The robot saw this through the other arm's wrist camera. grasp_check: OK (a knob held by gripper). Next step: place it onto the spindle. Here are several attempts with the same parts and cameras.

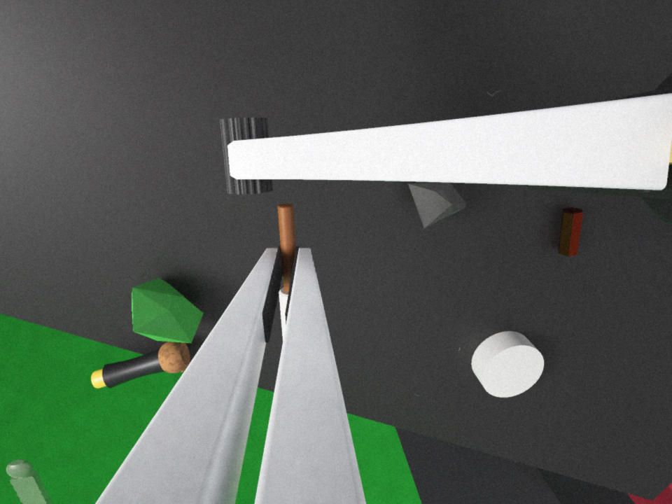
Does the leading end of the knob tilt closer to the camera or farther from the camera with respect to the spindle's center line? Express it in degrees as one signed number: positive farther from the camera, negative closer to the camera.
-6

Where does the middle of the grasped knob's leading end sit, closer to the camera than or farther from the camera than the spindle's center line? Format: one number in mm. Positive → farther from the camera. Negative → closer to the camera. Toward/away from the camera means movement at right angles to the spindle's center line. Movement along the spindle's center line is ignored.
-3

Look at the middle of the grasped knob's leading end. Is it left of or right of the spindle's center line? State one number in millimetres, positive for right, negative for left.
-11

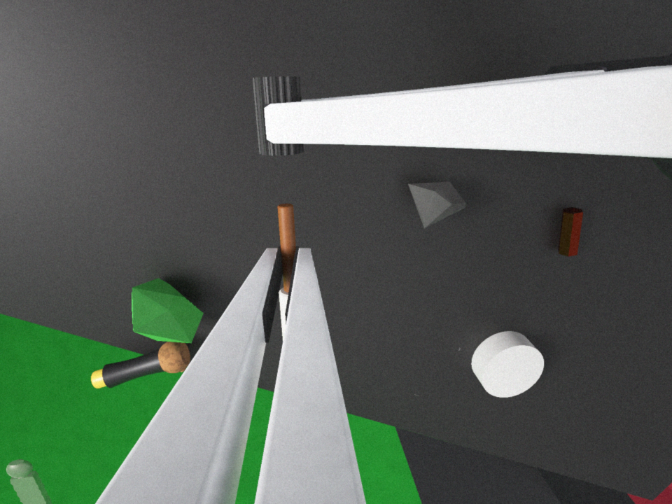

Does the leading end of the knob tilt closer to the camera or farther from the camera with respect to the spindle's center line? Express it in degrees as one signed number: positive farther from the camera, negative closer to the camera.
0

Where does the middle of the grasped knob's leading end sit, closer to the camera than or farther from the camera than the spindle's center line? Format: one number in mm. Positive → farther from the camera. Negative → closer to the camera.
0

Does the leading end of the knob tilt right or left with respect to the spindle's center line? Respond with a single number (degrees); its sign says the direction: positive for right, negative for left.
0

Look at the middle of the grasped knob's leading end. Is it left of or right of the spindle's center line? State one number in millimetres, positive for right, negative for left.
0

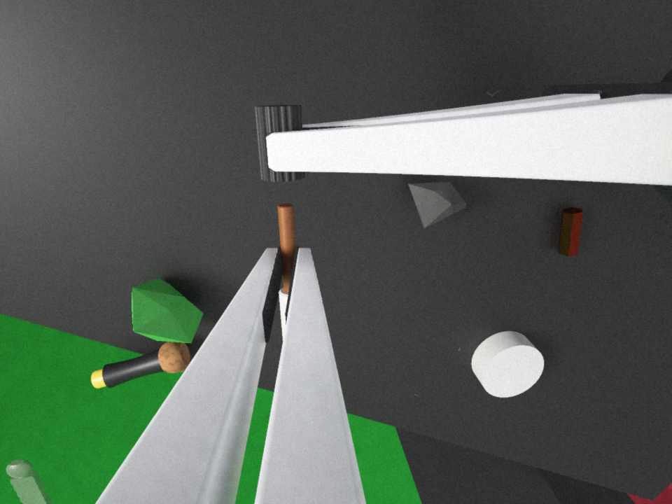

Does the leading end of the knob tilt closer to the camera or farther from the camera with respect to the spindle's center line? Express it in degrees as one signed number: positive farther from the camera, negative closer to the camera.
0

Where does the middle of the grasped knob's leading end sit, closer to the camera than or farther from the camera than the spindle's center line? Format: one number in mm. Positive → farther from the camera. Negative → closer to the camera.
0

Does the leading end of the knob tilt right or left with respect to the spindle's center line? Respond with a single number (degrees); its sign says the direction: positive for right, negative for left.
0

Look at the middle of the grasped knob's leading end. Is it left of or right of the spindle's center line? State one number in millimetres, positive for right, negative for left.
0

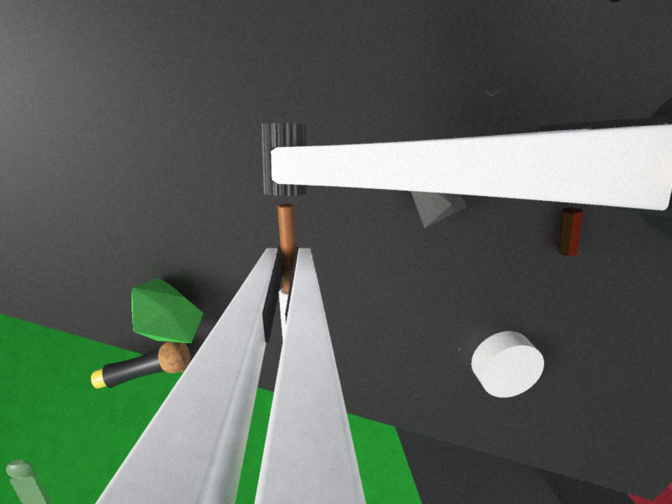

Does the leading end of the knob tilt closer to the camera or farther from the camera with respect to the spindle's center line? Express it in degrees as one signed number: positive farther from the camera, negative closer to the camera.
-7

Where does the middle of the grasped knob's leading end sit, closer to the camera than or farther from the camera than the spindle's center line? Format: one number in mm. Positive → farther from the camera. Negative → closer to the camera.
1

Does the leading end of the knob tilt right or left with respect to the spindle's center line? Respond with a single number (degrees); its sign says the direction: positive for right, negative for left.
-3

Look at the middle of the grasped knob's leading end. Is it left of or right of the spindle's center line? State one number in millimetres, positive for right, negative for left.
0

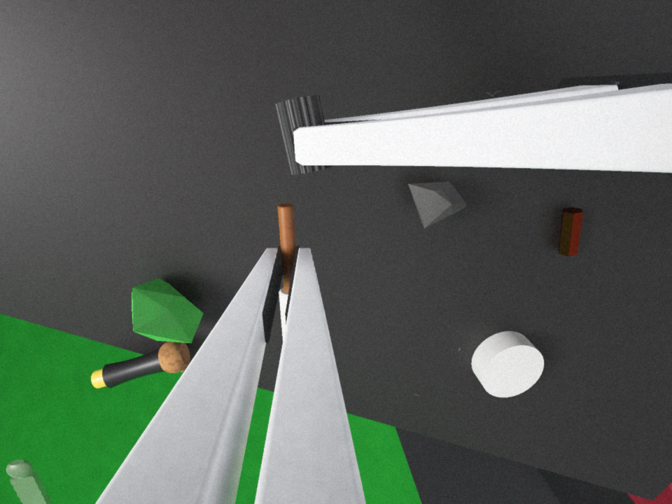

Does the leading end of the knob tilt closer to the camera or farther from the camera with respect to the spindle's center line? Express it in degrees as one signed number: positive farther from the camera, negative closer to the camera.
-5

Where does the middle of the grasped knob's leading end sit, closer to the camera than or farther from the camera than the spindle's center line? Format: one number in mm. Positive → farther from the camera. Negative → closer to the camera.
1

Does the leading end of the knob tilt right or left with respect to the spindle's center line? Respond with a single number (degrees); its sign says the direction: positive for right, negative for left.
10

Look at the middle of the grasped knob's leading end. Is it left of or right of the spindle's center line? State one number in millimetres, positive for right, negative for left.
10

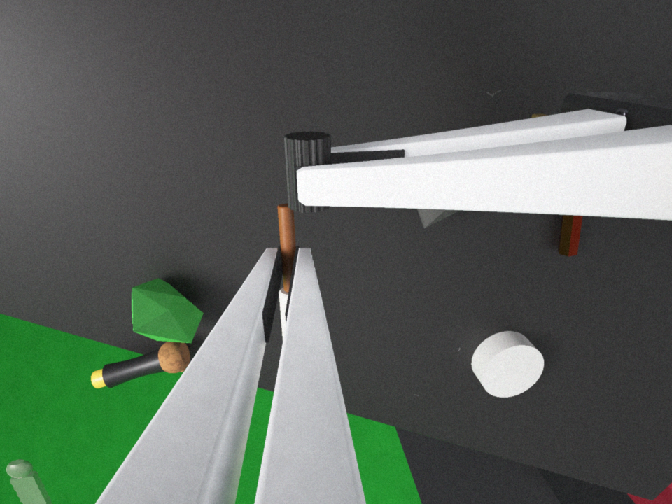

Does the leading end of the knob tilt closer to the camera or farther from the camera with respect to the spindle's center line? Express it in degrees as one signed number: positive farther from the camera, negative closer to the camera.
6

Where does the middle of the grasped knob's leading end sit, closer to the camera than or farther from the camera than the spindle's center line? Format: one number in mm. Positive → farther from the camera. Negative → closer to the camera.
-5

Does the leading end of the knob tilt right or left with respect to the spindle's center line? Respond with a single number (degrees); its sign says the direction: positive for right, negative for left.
0

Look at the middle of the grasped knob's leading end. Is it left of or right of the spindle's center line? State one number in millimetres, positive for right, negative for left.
8

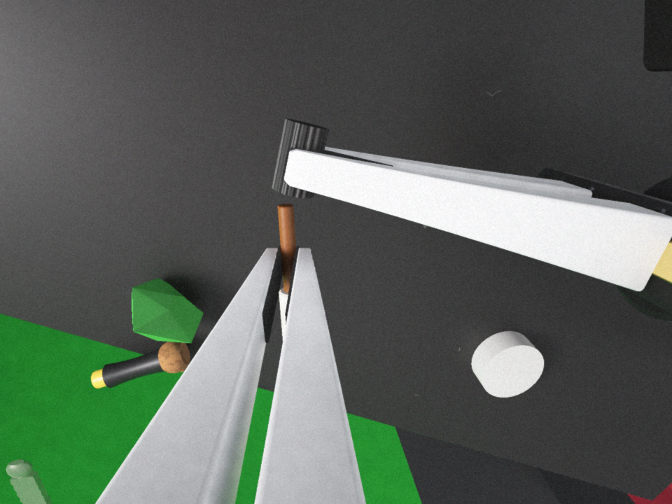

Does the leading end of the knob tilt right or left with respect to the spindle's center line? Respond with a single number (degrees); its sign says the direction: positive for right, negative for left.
-15

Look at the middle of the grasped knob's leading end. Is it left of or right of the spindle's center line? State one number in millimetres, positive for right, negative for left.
3

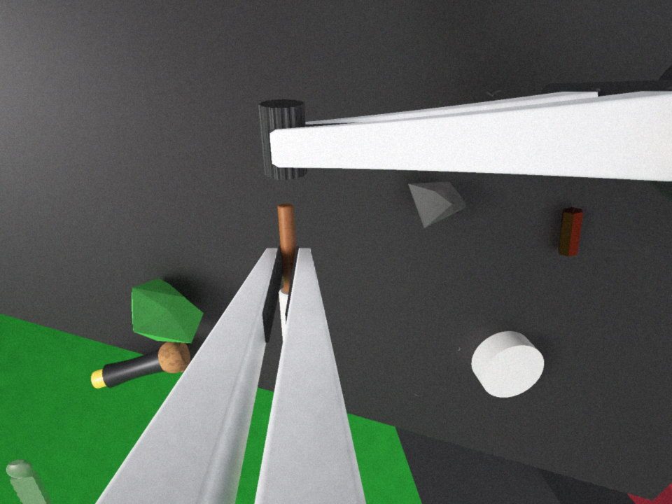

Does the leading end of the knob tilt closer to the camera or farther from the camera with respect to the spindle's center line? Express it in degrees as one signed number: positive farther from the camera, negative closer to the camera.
9

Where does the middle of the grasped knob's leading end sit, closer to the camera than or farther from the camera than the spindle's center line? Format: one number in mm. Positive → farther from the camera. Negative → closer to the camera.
4

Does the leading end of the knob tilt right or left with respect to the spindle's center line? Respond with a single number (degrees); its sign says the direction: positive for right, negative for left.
0

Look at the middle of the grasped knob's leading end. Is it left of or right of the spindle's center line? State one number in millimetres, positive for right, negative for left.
1
